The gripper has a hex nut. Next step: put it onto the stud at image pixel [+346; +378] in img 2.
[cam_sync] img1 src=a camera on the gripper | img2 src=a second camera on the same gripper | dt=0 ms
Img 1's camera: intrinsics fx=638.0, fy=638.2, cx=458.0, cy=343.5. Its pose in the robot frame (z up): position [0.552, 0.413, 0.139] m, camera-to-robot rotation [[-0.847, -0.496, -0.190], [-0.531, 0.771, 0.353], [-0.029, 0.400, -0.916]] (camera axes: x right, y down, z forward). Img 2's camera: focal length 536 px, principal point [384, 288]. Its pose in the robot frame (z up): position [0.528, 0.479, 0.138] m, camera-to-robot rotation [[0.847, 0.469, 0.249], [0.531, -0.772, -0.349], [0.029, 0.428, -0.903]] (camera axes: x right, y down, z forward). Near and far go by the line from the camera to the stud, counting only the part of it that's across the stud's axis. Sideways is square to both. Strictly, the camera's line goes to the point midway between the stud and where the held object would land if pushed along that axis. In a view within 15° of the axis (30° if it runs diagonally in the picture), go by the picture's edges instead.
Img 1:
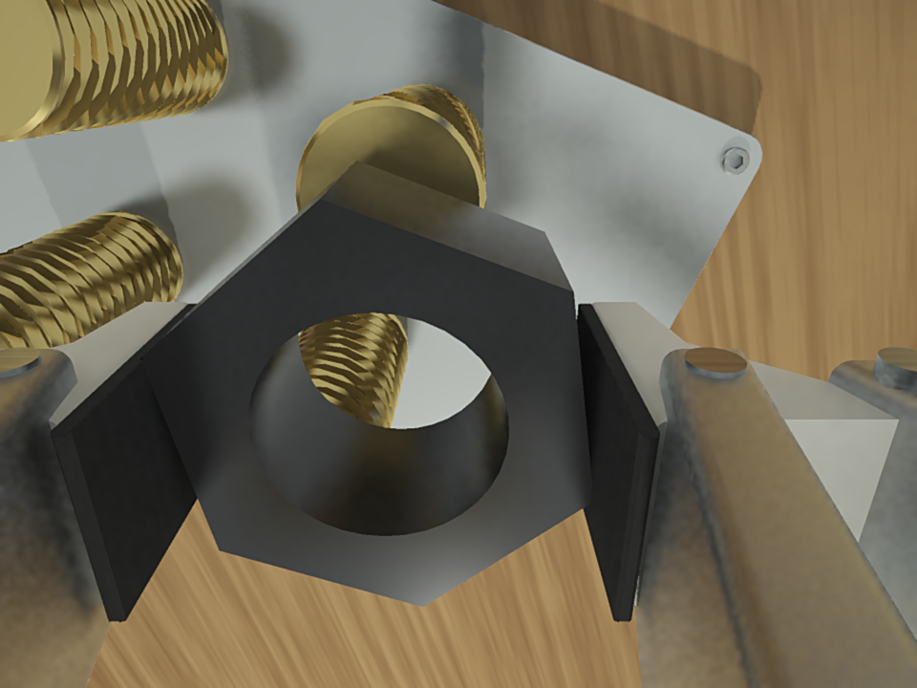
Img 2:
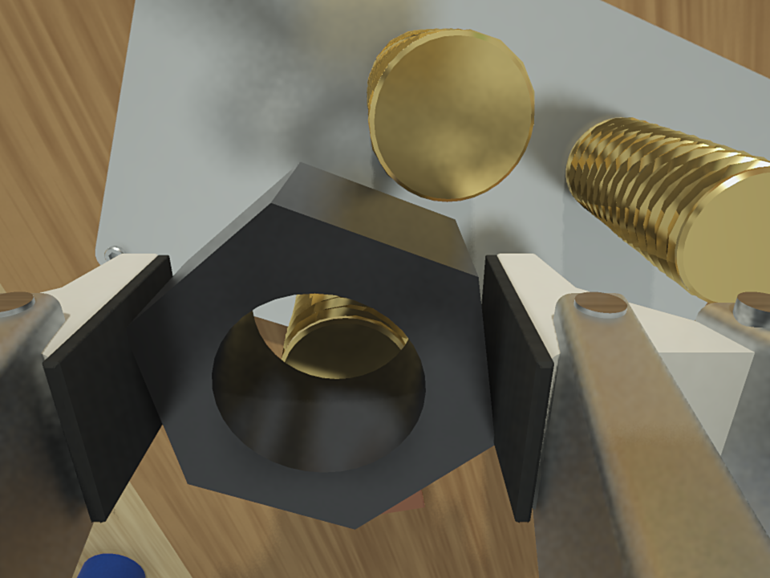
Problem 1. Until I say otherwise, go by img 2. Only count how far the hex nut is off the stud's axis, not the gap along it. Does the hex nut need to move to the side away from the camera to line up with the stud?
Yes

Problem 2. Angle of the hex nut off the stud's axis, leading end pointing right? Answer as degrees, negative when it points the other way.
2

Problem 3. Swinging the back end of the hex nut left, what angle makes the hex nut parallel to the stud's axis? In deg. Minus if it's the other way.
-2
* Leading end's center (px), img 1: [398, 343]
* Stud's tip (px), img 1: [389, 201]
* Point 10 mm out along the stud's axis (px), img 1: [377, 220]
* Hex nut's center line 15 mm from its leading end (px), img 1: [385, 405]
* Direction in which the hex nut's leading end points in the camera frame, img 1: [0.00, -0.41, 0.91]
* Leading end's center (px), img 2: [334, 310]
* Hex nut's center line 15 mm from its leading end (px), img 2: [324, 364]
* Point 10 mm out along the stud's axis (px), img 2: [344, 416]
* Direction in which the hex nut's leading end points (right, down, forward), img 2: [0.00, -0.41, 0.91]
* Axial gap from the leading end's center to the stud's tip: 5.6 mm
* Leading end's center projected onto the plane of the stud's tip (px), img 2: [336, 293]
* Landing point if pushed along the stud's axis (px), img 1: [403, 326]
